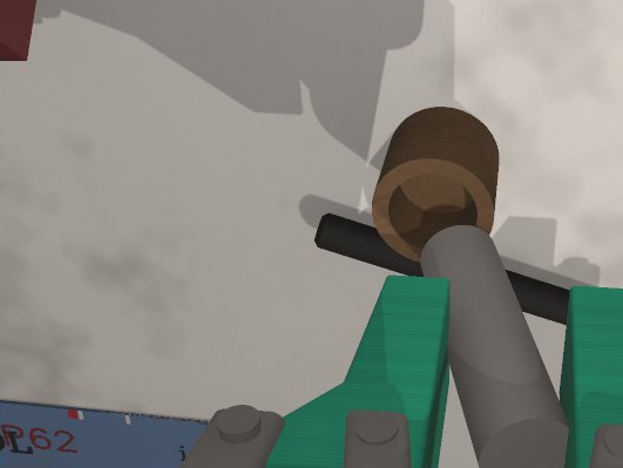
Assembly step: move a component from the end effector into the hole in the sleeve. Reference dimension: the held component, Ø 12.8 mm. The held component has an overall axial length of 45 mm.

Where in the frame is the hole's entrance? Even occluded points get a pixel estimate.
[432, 213]
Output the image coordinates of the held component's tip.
[458, 257]
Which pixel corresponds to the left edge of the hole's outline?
[388, 205]
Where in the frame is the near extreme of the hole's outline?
[439, 174]
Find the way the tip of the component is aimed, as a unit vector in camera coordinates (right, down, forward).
[-0.24, -0.58, 0.78]
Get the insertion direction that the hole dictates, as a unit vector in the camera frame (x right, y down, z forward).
[0.03, -0.57, 0.82]
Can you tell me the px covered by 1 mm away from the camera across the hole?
5.2
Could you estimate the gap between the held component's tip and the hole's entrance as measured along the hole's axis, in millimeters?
3 mm
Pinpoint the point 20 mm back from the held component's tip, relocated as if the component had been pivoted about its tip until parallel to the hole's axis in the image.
[447, 332]
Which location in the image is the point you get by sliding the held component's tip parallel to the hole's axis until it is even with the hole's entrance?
[459, 247]
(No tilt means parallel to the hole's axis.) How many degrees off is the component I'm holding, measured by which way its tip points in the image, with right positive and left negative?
-16°
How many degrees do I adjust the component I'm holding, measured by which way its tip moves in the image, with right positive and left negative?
16°
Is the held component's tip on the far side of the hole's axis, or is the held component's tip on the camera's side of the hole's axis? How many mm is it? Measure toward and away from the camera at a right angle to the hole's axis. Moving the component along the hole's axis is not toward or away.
far side, 6 mm
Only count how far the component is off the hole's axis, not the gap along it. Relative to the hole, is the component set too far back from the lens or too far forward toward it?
Too far back from the lens, 6 mm.
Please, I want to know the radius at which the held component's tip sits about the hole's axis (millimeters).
8 mm
